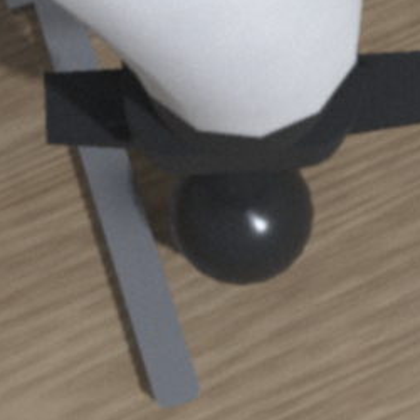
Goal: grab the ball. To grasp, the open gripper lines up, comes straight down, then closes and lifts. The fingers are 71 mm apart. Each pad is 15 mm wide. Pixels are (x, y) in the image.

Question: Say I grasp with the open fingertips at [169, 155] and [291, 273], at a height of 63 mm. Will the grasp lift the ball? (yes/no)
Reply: no
